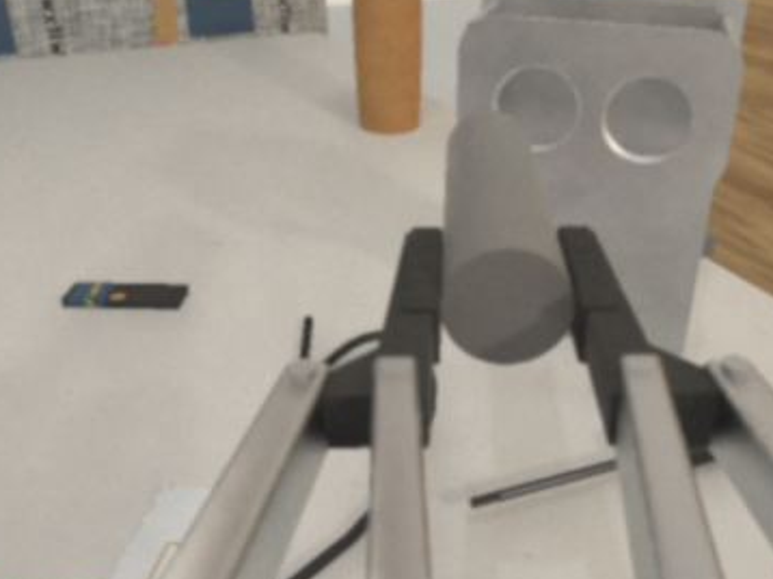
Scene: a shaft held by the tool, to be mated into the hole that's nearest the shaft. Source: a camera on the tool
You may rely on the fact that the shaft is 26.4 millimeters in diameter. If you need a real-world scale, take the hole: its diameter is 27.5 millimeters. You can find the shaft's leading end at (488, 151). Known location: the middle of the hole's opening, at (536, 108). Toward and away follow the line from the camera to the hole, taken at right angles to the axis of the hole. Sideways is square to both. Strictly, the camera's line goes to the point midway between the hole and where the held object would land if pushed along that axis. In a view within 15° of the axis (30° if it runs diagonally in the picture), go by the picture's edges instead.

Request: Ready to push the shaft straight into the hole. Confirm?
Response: Not yet. Swing the shaft's rear end 12° left and 8° away from the camera, pivoting on its tip. Move the shaft 6.5 mm right and 8.9 mm towards the camera. Then guide it straight in.
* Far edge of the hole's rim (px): (517, 141)
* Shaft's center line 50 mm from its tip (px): (496, 217)
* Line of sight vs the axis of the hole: 19°
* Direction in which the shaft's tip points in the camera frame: [0.00, -0.40, 0.91]
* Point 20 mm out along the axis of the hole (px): (526, 127)
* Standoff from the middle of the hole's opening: 30.7 mm
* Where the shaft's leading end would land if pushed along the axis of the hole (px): (507, 120)
